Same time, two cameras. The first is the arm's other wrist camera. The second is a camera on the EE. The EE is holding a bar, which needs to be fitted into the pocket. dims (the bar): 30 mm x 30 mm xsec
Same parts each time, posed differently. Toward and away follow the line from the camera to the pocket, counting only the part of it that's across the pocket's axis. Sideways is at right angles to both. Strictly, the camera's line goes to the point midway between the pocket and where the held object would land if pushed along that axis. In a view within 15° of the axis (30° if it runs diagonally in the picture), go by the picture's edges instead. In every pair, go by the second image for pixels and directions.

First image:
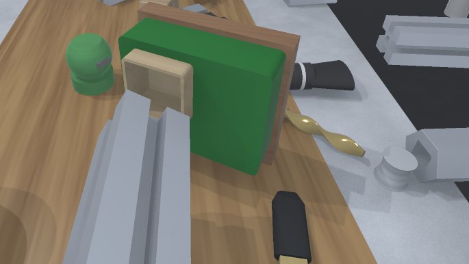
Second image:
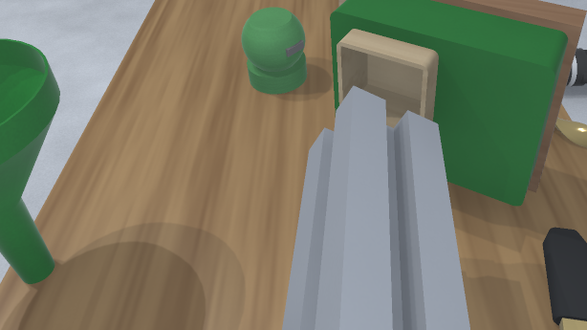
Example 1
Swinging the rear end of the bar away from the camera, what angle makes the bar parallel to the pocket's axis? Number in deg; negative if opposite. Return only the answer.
14

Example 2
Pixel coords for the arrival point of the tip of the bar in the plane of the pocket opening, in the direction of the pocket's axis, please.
(398, 100)

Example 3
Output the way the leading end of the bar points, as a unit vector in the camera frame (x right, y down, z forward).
[0.00, -0.55, 0.84]

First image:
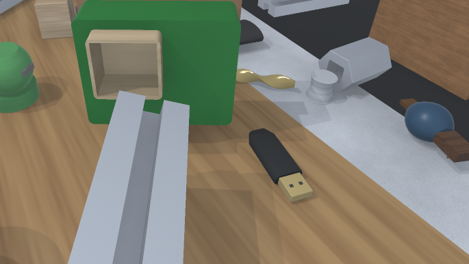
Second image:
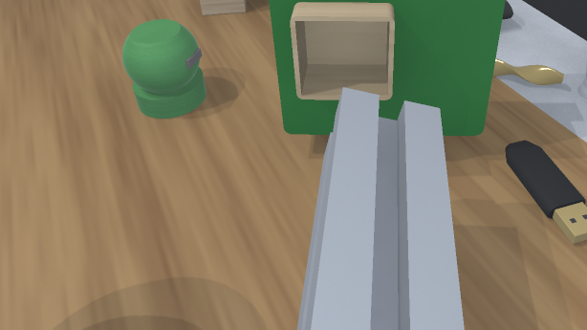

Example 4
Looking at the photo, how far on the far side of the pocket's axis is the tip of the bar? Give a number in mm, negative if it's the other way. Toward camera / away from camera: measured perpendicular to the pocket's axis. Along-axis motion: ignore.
12

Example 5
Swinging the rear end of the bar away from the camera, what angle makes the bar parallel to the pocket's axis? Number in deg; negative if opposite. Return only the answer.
-2

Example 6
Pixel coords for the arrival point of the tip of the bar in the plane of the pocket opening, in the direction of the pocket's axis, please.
(378, 89)

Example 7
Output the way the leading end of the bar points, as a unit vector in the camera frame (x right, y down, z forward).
[0.04, -0.57, 0.82]

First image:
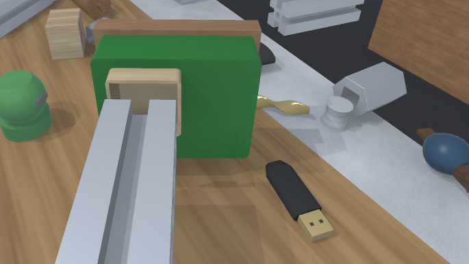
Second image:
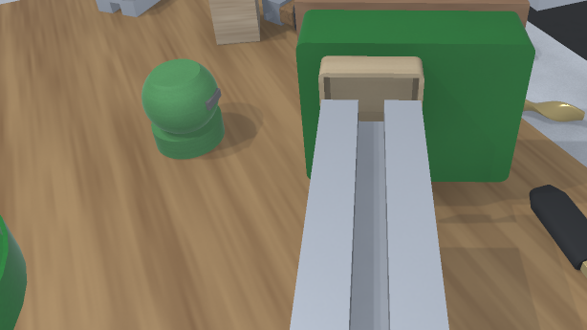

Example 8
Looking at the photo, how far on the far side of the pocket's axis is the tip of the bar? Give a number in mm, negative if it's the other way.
0

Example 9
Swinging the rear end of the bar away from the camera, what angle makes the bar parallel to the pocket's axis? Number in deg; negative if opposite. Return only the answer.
0

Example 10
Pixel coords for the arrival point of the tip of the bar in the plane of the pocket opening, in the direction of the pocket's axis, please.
(371, 114)

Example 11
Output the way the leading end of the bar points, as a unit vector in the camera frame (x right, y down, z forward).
[0.00, -0.55, 0.84]

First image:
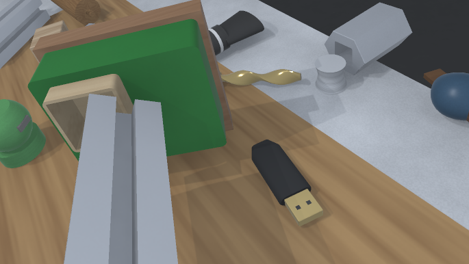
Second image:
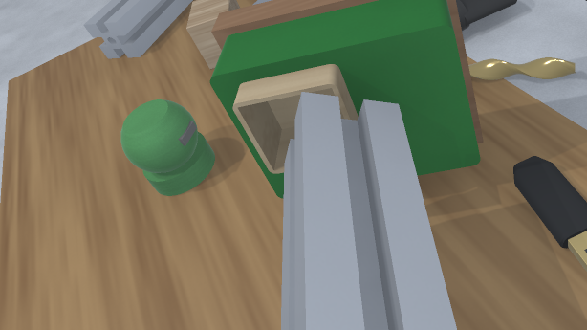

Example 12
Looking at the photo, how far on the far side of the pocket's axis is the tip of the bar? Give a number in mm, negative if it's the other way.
-4

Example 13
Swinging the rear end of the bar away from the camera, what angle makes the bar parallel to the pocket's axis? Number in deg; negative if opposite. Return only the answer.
3

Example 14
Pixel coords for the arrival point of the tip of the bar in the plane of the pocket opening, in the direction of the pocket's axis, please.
(340, 127)

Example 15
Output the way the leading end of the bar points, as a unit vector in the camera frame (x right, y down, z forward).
[-0.13, -0.56, 0.82]
